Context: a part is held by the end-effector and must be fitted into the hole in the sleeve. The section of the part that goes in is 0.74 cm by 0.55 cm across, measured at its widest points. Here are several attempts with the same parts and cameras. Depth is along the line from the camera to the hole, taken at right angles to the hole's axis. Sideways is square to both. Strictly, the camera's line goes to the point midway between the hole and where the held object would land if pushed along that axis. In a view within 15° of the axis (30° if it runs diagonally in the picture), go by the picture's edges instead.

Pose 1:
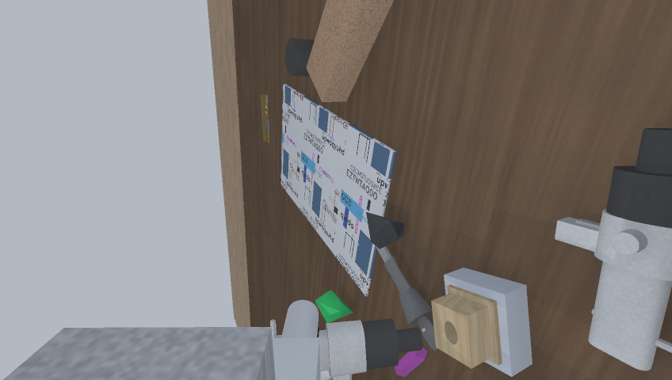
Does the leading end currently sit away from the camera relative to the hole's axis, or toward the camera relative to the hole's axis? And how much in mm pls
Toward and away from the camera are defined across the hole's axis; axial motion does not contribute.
away, 4 mm
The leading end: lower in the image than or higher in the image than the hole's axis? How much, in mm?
higher, 2 mm

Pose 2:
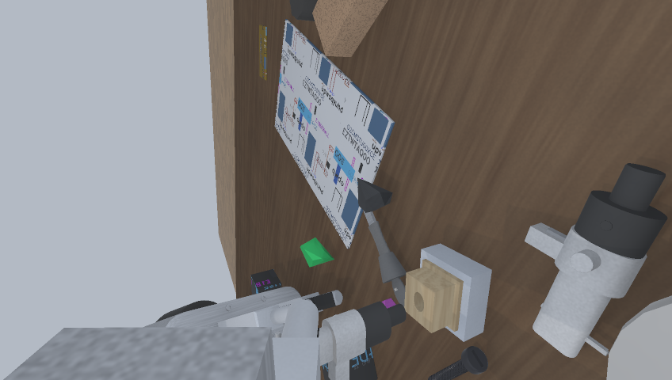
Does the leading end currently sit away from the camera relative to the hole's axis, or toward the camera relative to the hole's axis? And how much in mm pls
away, 3 mm
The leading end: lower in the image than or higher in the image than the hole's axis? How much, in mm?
lower, 1 mm

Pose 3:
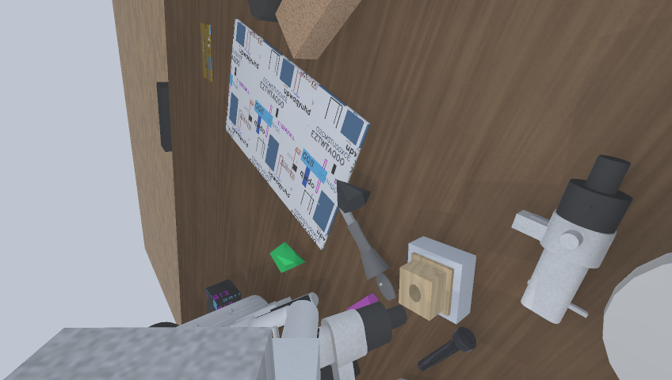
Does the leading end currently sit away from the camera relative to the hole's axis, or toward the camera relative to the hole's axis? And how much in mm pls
toward, 1 mm
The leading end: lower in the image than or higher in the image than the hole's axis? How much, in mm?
lower, 4 mm

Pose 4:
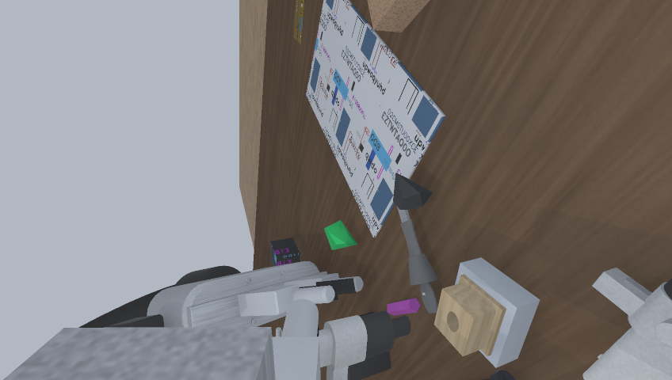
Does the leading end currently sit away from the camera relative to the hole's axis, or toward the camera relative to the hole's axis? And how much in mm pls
away, 10 mm
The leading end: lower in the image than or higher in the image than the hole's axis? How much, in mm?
higher, 4 mm

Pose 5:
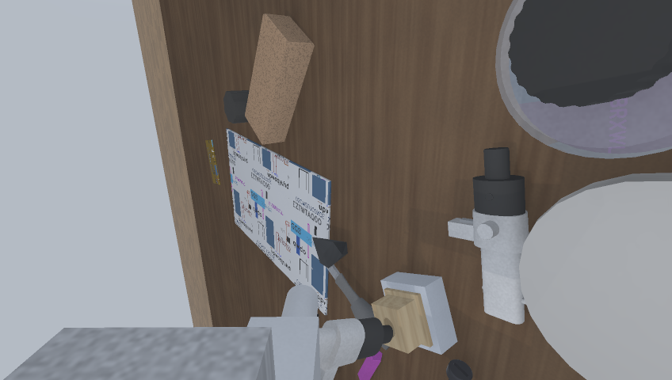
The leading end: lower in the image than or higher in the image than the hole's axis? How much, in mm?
lower, 2 mm

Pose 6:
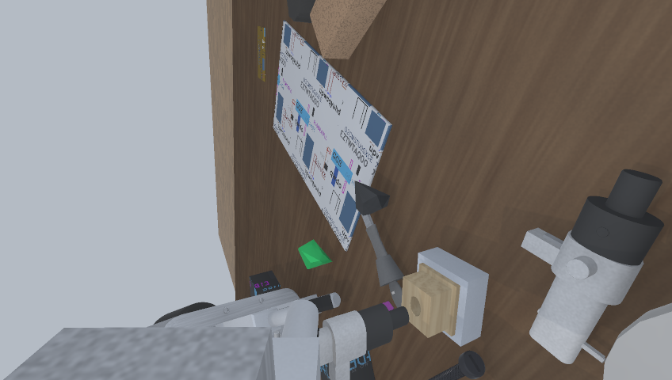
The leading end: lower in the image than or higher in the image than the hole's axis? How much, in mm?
lower, 2 mm

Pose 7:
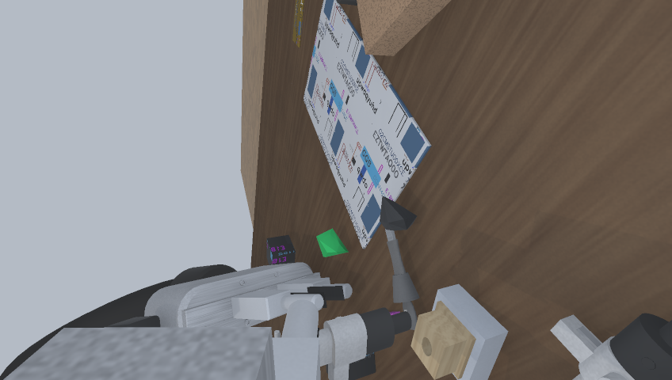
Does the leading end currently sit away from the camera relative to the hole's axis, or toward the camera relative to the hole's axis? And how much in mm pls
toward, 7 mm
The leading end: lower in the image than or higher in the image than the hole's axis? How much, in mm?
higher, 10 mm
